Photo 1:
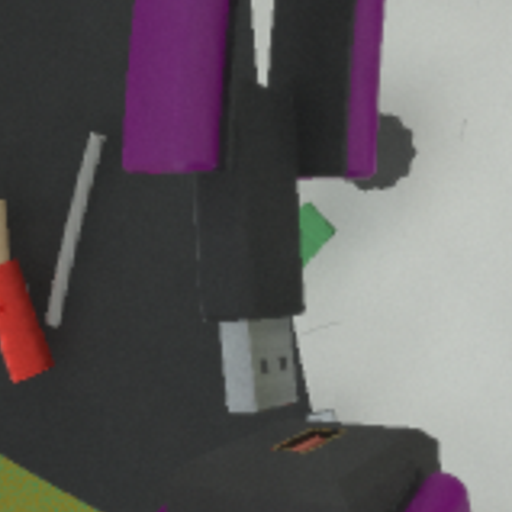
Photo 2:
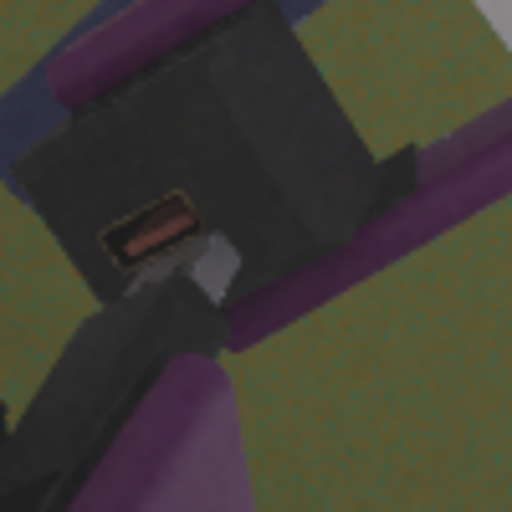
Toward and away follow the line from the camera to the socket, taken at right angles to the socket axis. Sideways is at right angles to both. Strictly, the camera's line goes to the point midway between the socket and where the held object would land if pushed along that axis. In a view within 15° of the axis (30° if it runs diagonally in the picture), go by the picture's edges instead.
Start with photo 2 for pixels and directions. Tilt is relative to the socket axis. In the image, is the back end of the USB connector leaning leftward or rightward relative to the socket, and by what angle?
Rightward, 4°
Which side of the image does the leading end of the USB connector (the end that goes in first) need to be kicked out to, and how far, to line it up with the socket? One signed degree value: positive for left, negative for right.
-4°
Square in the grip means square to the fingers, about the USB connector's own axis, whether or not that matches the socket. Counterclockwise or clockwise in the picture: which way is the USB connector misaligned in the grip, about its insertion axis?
counterclockwise
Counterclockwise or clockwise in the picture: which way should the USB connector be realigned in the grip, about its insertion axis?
clockwise
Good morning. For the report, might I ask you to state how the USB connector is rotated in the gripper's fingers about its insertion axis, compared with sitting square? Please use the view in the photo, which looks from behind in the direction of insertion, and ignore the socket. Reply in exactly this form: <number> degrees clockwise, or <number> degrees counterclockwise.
29 degrees counterclockwise
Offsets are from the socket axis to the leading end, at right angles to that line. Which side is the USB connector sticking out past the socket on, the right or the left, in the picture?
right
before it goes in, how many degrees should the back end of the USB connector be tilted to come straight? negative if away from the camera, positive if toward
+5°
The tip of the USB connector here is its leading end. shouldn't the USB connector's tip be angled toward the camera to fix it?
no
